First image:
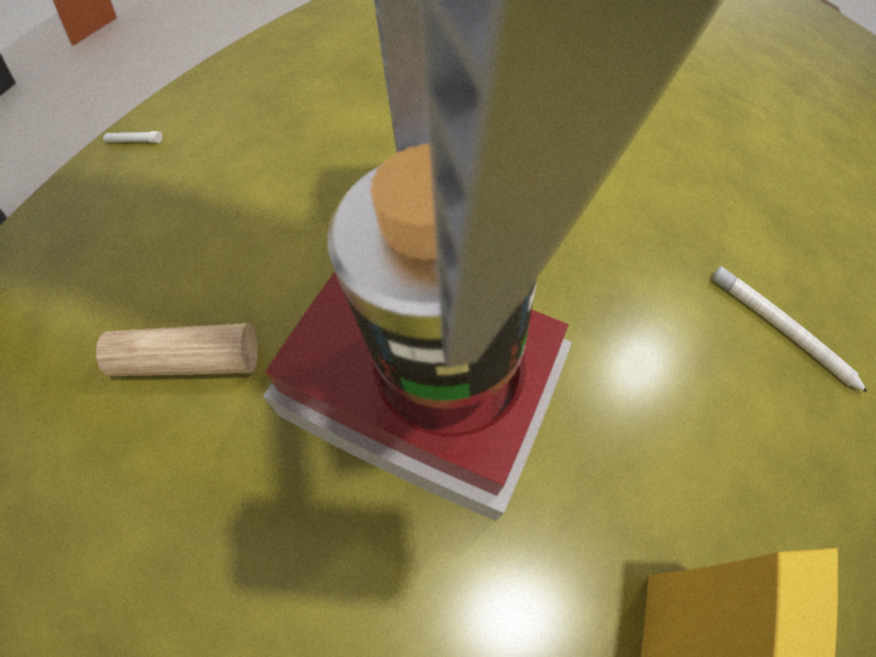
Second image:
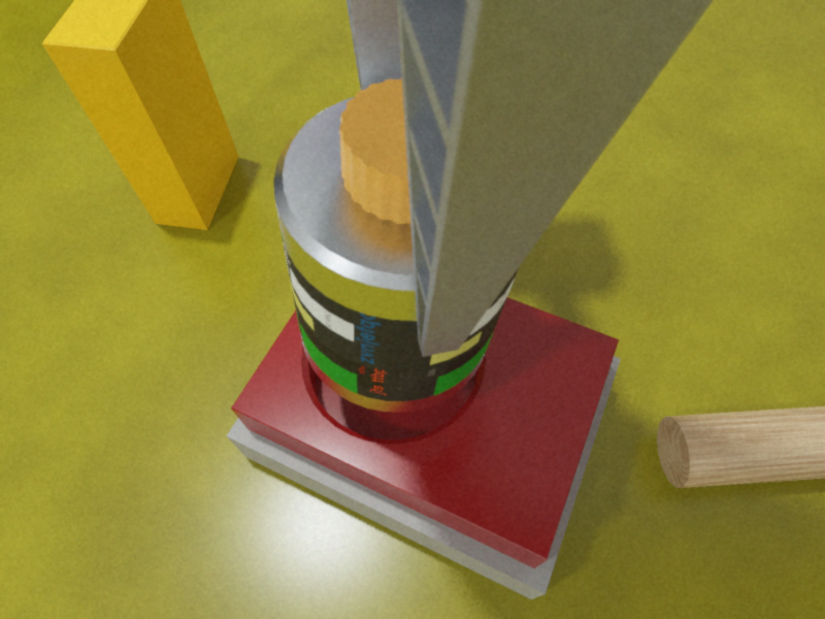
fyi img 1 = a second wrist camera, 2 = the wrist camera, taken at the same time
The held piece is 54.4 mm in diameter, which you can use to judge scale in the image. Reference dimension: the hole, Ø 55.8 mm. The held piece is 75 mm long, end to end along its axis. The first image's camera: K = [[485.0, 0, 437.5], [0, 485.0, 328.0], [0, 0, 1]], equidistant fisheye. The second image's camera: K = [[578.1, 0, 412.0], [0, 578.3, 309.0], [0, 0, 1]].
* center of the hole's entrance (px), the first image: (449, 363)
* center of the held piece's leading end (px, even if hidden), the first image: (448, 338)
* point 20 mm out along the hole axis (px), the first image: (451, 337)
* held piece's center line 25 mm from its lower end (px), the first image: (443, 300)
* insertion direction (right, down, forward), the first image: [-0.01, 0.51, 0.86]
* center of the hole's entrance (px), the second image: (393, 353)
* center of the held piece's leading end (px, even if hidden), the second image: (395, 327)
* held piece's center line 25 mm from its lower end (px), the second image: (399, 279)
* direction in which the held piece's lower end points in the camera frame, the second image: [-0.07, 0.52, 0.85]
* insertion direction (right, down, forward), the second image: [0.01, 0.50, 0.86]
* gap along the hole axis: 19 mm
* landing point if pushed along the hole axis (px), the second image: (397, 355)
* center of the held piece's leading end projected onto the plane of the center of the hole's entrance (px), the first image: (446, 361)

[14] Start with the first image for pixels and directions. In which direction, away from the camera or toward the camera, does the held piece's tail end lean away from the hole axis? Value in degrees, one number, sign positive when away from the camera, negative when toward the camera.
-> -1.6

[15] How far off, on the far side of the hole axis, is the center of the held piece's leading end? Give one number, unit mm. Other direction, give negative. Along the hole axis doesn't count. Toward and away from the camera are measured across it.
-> 1

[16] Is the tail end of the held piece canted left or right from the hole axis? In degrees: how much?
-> left, 4.8°

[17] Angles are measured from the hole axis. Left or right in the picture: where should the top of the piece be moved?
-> Right

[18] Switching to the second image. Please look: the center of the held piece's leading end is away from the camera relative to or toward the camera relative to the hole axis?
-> toward
